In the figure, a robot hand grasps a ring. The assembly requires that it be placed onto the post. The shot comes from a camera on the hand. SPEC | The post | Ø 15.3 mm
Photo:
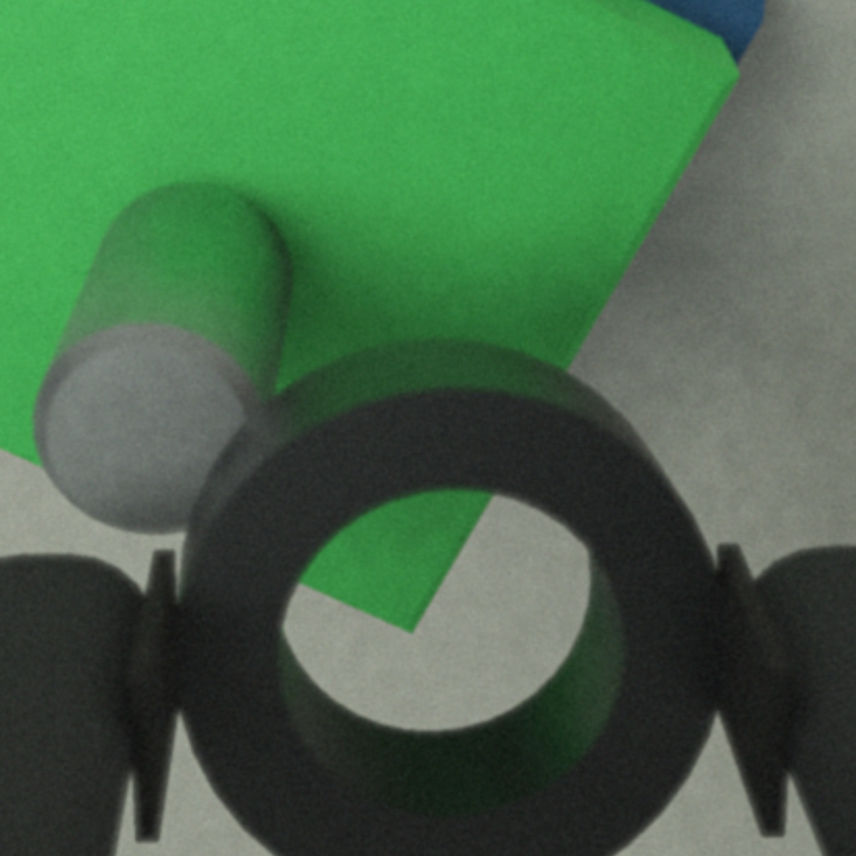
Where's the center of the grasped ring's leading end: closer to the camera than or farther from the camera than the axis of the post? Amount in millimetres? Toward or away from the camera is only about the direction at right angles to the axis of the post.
5 mm farther
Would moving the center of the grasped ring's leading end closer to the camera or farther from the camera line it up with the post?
closer
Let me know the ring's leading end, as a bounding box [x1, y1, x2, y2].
[181, 338, 682, 817]
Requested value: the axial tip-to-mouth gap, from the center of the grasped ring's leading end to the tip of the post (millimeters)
4
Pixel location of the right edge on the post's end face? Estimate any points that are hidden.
[248, 452]
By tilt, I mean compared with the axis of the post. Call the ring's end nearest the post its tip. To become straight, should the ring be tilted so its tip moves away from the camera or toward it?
It should be tilted so its tip moves toward the camera.
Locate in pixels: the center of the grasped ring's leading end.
[433, 582]
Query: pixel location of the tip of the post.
[147, 438]
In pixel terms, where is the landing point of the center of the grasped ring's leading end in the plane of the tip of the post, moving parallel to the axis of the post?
[433, 549]
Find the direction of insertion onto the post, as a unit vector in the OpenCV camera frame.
[0.05, -0.33, 0.94]
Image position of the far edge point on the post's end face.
[138, 527]
